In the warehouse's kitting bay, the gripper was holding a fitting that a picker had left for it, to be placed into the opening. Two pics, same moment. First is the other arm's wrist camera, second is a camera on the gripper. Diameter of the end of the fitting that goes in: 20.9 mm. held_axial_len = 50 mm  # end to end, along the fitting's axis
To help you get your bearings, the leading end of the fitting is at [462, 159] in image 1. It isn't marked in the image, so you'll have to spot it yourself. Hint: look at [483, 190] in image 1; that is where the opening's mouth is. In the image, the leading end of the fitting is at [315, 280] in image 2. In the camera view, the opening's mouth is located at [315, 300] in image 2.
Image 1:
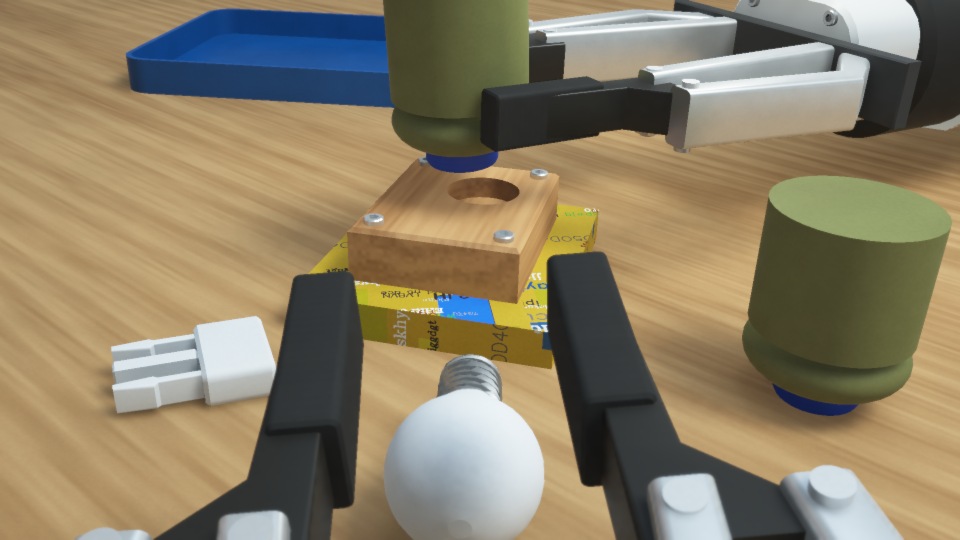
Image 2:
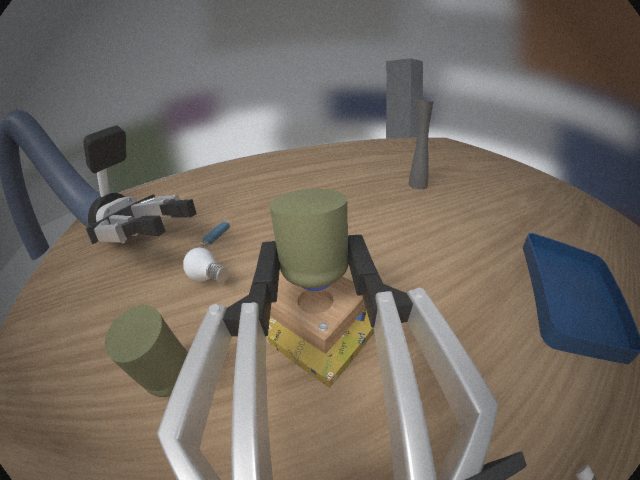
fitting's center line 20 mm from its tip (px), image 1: [459, 92]
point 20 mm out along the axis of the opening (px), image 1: [485, 125]
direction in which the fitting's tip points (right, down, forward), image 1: [0.03, 0.87, 0.49]
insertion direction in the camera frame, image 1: [-0.03, 0.89, 0.45]
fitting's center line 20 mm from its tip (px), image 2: [313, 251]
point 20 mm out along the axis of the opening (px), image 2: [313, 275]
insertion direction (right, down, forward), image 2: [0.05, 0.84, 0.54]
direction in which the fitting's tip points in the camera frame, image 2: [0.07, 0.87, 0.48]
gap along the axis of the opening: 10 mm
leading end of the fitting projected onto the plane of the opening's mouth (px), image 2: [316, 292]
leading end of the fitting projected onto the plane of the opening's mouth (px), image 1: [461, 192]

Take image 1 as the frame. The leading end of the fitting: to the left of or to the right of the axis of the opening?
left

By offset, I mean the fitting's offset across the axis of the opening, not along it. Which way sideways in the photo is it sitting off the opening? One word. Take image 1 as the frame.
left

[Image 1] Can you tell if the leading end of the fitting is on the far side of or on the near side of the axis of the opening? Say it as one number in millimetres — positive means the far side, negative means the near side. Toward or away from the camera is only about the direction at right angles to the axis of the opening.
-2

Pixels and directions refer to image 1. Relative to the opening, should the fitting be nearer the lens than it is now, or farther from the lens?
Farther

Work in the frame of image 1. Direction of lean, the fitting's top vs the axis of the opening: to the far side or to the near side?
near side

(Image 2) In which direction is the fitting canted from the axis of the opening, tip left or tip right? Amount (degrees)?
1 degree right

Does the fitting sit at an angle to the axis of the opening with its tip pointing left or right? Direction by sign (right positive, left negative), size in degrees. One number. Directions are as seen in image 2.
+1
